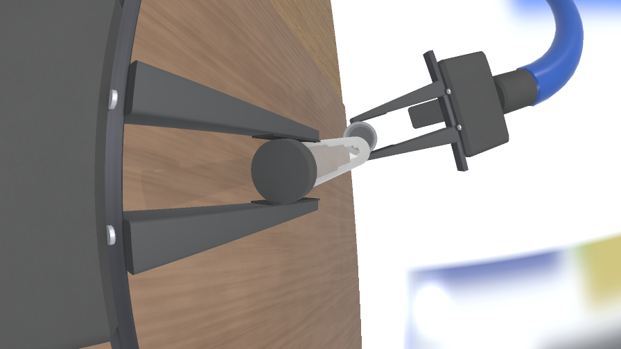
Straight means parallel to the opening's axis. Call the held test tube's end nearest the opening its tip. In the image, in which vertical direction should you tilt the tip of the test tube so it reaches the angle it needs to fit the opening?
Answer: Down
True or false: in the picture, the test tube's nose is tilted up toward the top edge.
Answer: True
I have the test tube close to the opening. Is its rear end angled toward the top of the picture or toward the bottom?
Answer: Bottom
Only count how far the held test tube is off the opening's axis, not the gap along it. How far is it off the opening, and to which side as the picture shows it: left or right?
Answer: 2.6 mm to the left
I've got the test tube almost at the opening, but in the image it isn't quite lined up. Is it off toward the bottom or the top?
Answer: bottom
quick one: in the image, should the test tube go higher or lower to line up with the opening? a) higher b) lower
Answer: a
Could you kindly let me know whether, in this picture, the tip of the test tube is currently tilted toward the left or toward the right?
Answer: The tip is tilted toward the right.
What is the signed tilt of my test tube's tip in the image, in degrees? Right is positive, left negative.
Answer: 13°
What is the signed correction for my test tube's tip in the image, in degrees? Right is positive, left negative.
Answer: -13°
